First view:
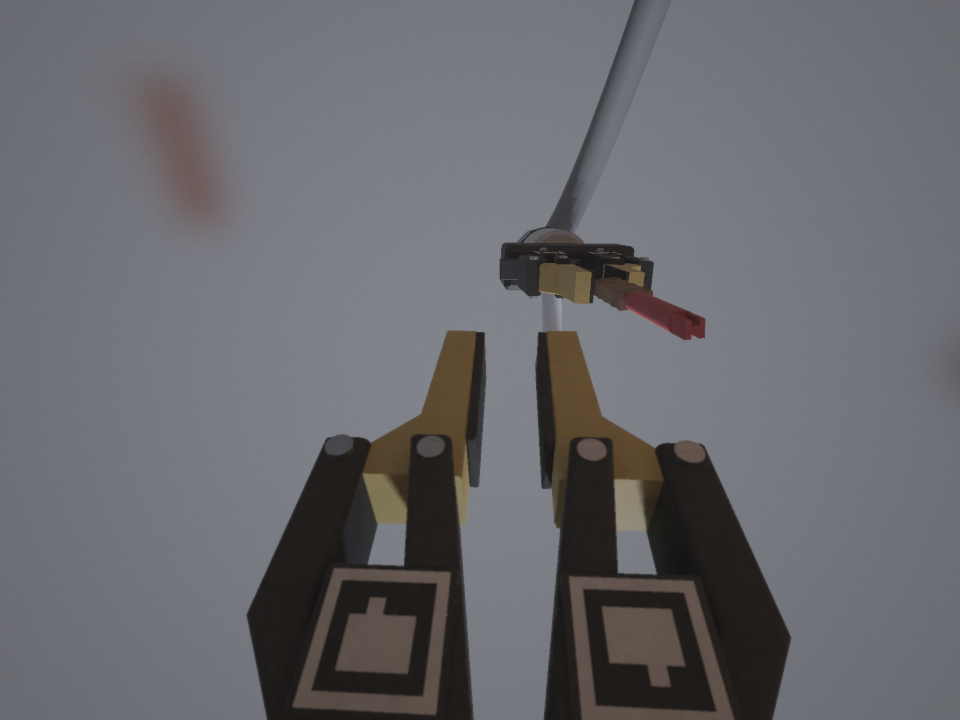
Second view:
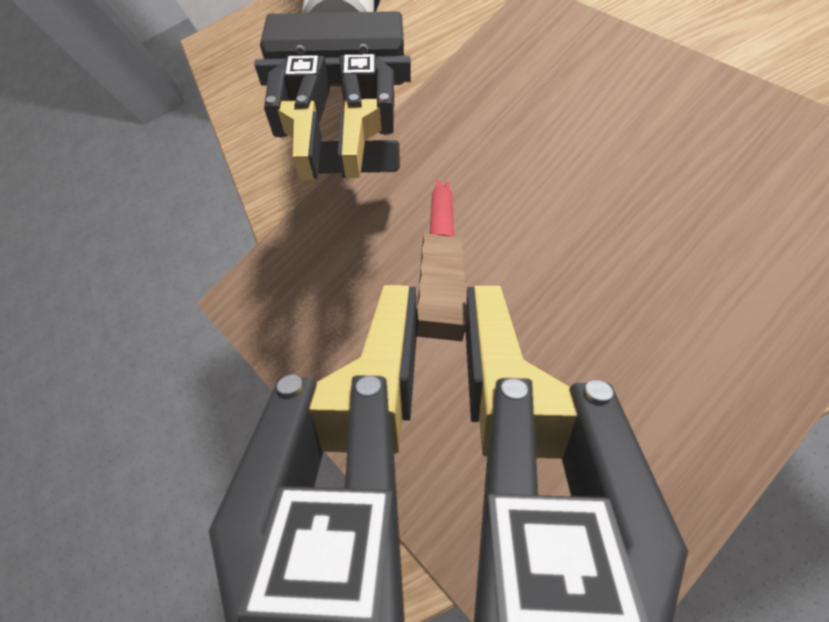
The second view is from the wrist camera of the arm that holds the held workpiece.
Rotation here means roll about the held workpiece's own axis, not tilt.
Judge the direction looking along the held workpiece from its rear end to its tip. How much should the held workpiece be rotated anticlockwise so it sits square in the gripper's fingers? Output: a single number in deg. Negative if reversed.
7.4
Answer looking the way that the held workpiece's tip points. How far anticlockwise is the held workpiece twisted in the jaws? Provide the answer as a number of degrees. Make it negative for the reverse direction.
-7.4
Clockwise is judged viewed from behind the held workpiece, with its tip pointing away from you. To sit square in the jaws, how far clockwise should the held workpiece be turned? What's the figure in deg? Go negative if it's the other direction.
-7.4
